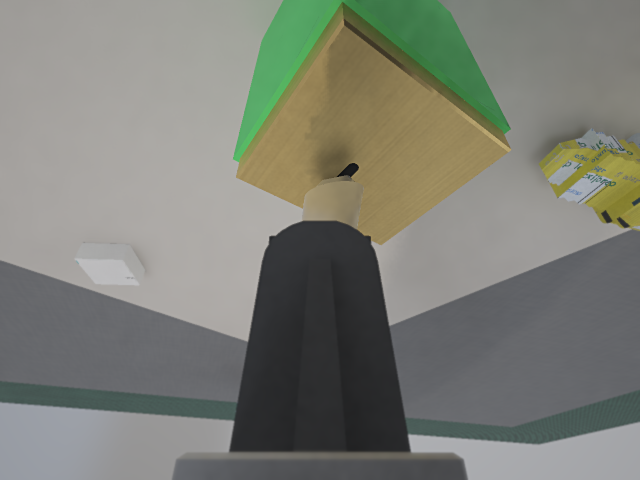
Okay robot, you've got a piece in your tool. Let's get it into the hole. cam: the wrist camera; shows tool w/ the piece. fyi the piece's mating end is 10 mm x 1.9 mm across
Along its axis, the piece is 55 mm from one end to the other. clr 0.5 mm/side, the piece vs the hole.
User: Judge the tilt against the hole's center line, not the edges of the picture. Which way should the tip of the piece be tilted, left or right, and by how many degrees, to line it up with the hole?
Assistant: Left, 5 degrees
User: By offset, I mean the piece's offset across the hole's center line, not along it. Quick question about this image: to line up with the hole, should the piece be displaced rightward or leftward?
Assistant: It should be displaced rightward.
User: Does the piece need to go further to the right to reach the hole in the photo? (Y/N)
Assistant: Y
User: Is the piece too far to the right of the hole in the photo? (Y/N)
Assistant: N
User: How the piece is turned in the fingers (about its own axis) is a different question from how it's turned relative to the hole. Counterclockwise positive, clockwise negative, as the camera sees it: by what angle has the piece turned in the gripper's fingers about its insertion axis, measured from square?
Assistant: 18°
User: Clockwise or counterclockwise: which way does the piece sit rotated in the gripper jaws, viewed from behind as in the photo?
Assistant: Counterclockwise
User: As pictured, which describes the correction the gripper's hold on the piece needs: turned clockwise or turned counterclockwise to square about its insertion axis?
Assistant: It needs to be turned clockwise.
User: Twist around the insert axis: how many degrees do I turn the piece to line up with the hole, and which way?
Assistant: 38°, counterclockwise
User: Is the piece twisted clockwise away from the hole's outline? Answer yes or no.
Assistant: Yes
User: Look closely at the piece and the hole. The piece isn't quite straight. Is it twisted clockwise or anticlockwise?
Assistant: clockwise
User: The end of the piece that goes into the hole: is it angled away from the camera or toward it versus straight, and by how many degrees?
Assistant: Away from the camera, 11°
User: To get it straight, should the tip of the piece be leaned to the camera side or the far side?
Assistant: Lean it 11° to the camera side.
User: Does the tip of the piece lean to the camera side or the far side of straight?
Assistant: It leans to the far side, by 11°.
